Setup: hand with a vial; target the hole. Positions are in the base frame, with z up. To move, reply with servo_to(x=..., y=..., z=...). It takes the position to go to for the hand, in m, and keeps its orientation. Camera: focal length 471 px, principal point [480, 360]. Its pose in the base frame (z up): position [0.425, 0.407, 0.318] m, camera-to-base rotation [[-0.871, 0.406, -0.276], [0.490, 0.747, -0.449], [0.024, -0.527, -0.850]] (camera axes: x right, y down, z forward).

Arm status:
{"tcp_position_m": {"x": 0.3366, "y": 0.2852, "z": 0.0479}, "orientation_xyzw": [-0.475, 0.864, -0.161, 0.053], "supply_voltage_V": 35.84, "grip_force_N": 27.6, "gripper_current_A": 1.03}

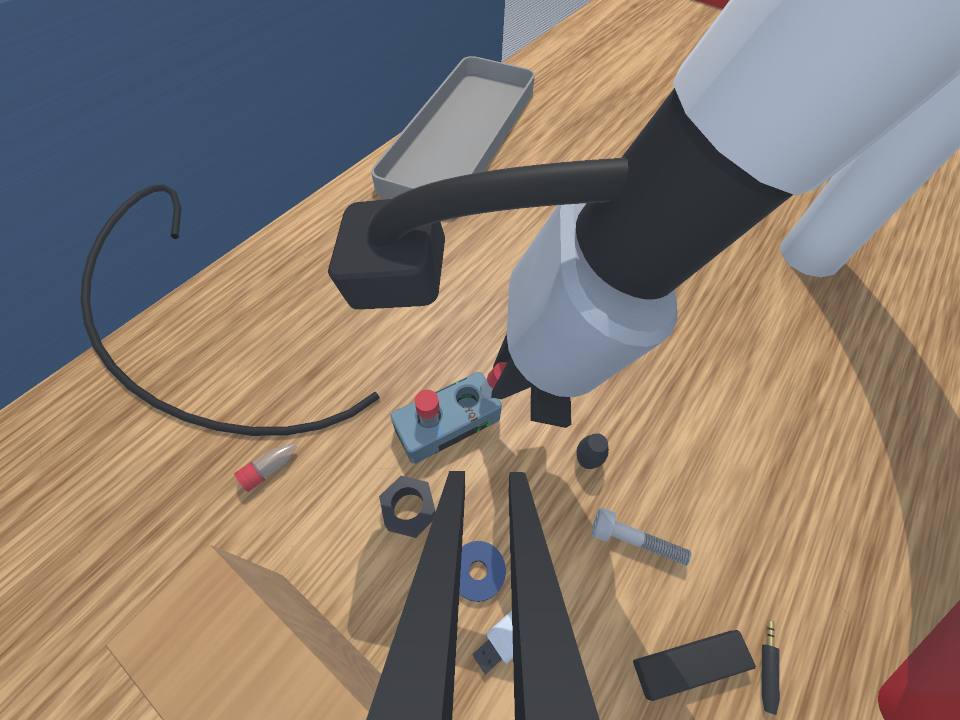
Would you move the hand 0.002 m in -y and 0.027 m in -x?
servo_to(x=0.3096, y=0.2832, z=0.0479)
